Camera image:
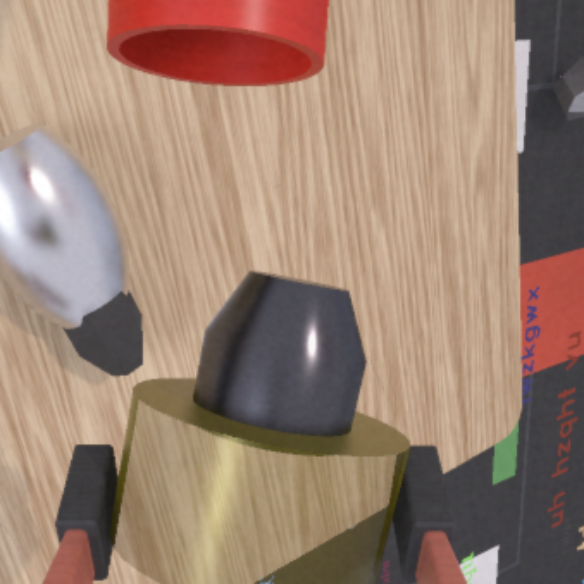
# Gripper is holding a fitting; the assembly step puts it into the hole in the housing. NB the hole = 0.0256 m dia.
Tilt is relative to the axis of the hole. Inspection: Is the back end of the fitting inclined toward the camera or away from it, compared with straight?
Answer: The back end is inclined 3° away from the camera.

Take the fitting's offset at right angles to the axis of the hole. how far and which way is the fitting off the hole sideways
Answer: 13.7 mm right

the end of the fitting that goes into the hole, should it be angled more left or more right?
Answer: left

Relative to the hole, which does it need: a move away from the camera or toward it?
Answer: toward
